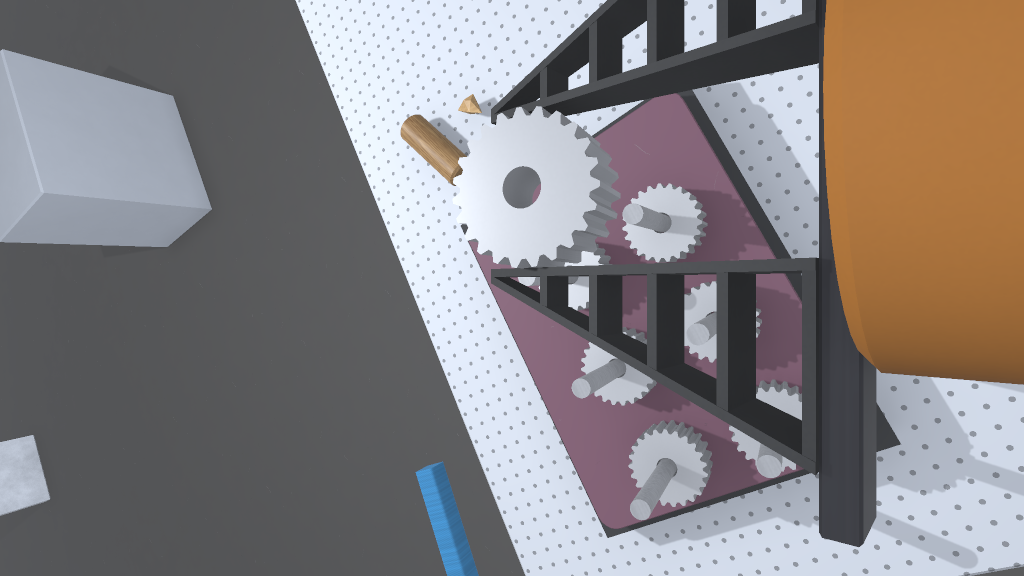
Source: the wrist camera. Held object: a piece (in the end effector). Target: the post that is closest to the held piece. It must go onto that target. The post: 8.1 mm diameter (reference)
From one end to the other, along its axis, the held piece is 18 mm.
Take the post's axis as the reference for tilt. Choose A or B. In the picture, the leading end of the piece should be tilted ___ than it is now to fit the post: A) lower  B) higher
B

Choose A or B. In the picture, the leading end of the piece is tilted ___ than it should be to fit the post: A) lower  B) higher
A

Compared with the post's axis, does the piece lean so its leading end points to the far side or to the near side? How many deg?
1° to the far side

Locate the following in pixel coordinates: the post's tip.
(632, 213)

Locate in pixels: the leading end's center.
(549, 198)

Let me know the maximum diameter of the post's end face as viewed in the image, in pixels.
22

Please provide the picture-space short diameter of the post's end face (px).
20

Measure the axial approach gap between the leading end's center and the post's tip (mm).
81.0

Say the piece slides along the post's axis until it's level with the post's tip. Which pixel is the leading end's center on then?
(632, 221)
